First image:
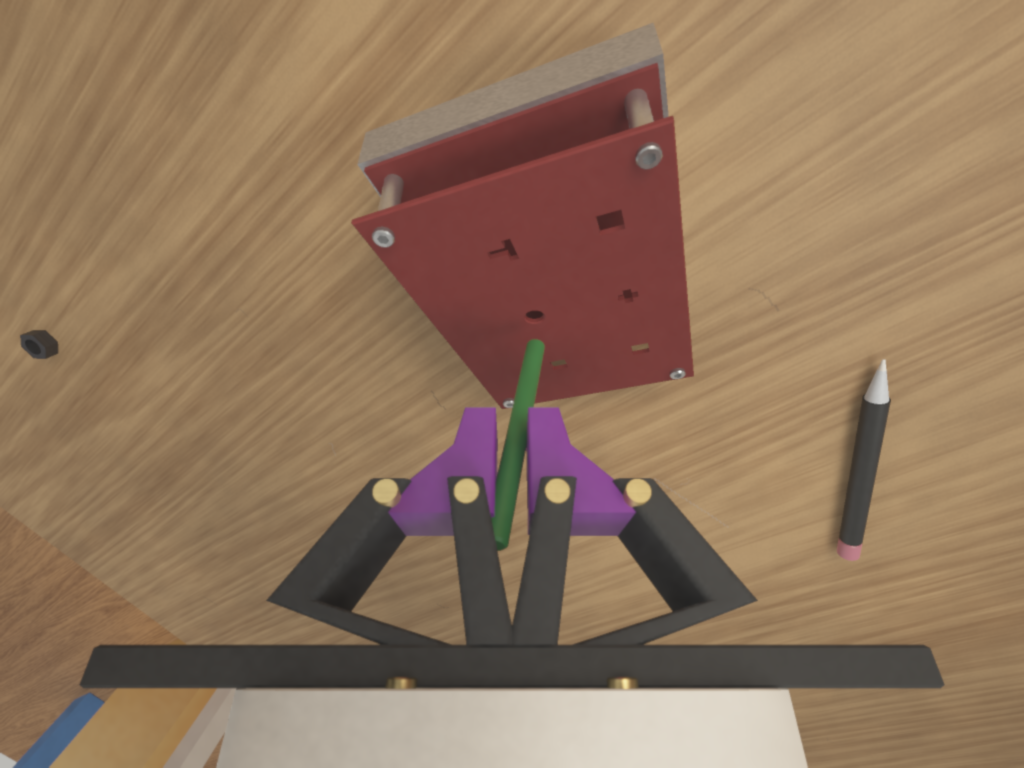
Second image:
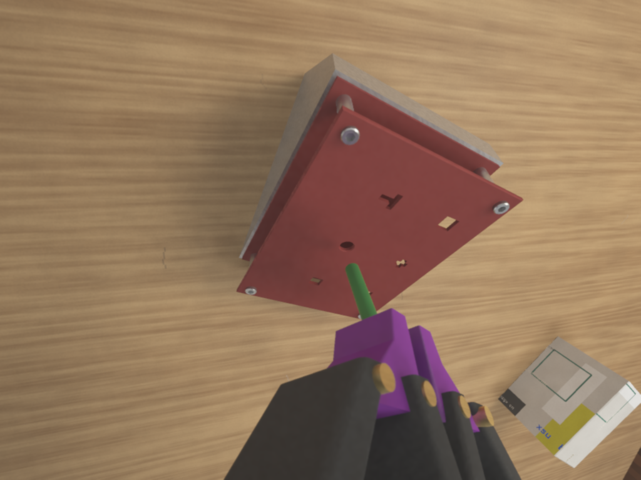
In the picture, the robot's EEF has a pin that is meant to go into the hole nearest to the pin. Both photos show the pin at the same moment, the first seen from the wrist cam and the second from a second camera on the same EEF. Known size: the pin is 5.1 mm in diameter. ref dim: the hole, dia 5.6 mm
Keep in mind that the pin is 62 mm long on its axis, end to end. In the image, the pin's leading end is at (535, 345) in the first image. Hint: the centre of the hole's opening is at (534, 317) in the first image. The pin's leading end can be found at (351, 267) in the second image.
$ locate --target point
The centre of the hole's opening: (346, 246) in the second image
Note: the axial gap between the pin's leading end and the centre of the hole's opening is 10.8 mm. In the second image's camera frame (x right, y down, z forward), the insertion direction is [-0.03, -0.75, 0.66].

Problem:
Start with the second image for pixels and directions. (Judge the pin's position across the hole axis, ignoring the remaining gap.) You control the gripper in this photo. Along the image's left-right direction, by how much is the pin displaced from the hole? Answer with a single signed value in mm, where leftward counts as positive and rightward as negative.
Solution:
-0.8 mm
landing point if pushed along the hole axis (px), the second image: (348, 245)
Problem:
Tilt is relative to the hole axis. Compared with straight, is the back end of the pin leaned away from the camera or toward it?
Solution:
Toward the camera
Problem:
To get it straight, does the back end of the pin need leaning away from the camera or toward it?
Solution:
Away from the camera
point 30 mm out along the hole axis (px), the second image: (355, 315)
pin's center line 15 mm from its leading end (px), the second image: (361, 294)
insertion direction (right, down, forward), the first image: [0.00, -0.86, 0.51]
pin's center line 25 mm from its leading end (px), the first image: (523, 407)
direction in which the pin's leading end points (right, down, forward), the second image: [-0.13, -0.51, 0.85]
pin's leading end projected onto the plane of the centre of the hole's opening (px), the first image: (534, 315)
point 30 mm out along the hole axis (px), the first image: (537, 407)
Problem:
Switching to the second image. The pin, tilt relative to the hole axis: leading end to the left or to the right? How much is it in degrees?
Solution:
left, 8 degrees
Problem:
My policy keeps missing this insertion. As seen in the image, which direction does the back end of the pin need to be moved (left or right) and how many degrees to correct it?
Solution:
Left, 8 degrees
